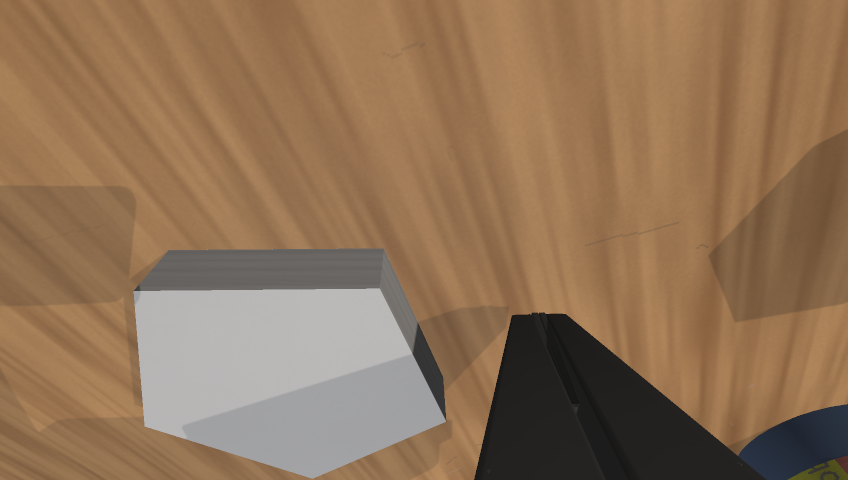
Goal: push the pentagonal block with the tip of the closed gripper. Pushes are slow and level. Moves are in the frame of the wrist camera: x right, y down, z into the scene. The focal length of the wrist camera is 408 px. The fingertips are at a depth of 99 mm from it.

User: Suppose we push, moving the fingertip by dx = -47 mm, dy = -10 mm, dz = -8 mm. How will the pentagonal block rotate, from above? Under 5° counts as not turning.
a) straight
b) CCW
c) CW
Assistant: b

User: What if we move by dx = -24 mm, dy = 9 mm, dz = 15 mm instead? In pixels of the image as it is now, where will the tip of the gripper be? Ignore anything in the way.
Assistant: [435, 342]

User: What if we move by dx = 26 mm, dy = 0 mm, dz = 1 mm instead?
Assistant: [641, 323]
